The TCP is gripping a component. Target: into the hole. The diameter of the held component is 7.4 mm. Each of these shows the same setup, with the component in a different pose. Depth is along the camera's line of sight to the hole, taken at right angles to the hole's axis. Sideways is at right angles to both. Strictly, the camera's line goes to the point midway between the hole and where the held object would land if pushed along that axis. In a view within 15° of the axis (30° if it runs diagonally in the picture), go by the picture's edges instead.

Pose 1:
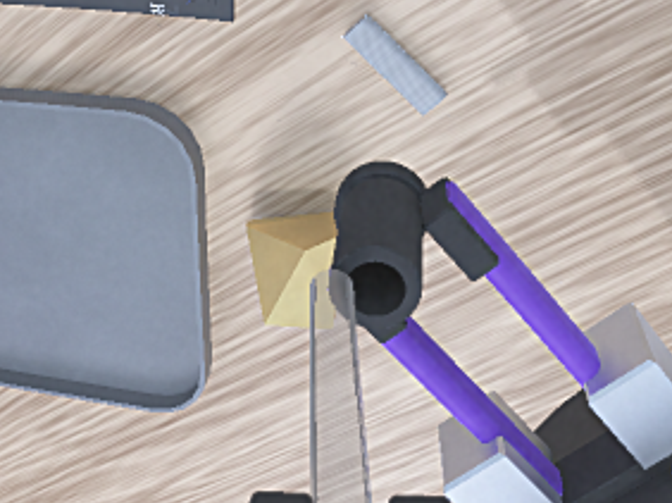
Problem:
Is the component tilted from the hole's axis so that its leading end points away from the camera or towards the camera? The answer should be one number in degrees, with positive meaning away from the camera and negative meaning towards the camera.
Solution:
+3

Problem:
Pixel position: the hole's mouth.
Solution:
(375,289)

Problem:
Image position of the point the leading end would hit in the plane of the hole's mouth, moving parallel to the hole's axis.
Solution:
(331,287)

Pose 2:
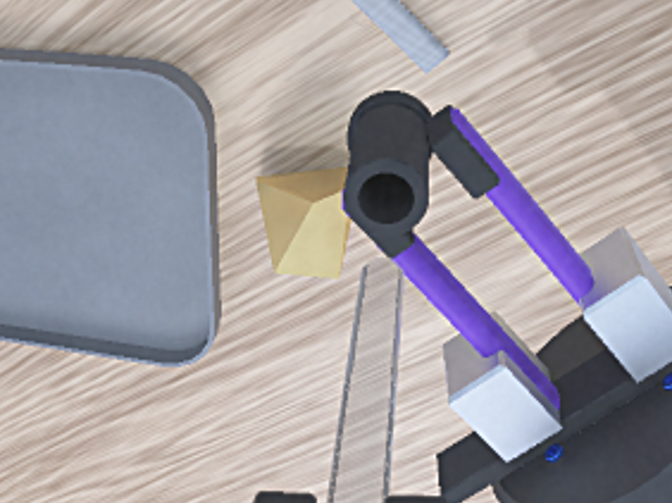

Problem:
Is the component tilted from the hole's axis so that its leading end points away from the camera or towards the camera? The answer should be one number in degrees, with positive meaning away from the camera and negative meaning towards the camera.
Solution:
+1

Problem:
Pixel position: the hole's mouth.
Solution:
(386,198)

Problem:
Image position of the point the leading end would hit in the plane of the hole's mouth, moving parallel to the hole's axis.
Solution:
(386,220)

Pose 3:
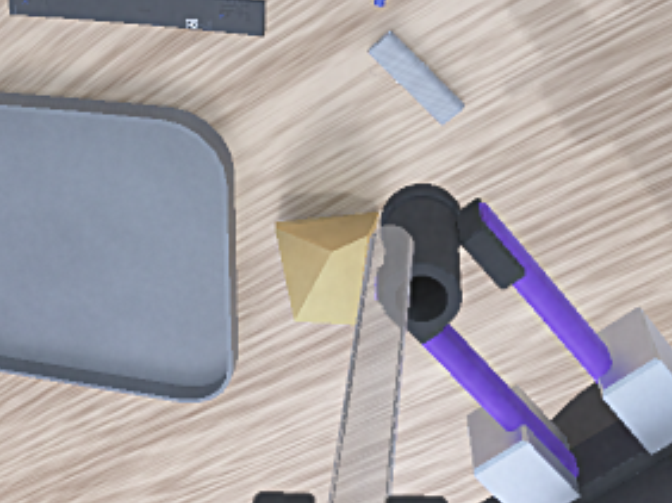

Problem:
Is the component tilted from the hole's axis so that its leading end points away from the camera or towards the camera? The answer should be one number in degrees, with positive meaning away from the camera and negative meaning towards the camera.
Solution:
-4

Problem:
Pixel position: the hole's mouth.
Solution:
(421,299)

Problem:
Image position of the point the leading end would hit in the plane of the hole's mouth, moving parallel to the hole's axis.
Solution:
(395,187)

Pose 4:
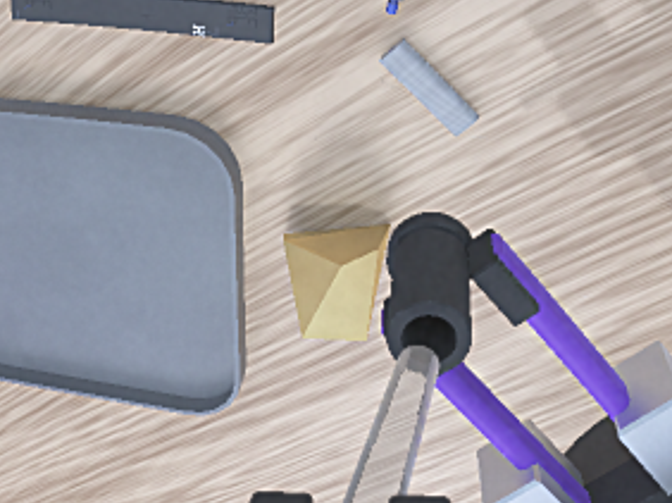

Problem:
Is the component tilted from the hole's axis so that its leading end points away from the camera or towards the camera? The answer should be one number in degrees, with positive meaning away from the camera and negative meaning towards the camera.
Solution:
+15

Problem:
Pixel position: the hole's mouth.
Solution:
(429,339)

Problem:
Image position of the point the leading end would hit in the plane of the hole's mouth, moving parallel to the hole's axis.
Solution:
(419,327)

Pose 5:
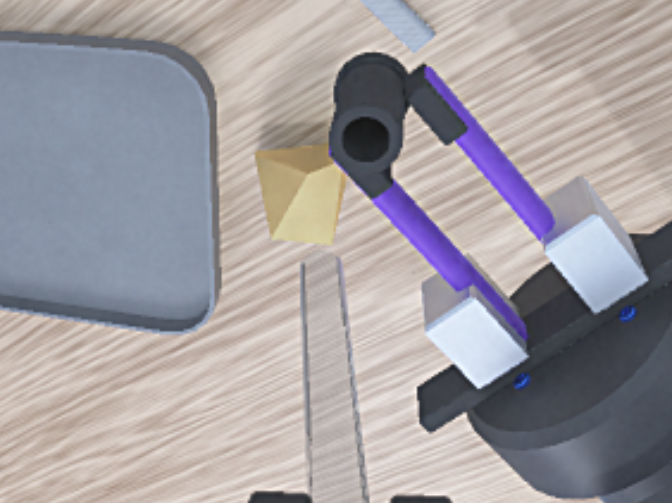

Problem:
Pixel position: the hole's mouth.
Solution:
(365,139)

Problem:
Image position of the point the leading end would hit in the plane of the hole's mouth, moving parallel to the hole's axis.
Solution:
(344,152)

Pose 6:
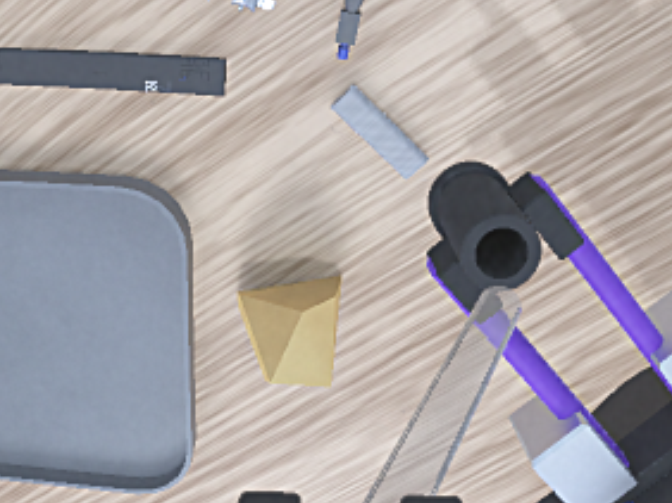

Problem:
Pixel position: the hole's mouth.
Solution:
(501,253)

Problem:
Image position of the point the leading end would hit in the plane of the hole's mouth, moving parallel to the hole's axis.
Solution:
(473,256)
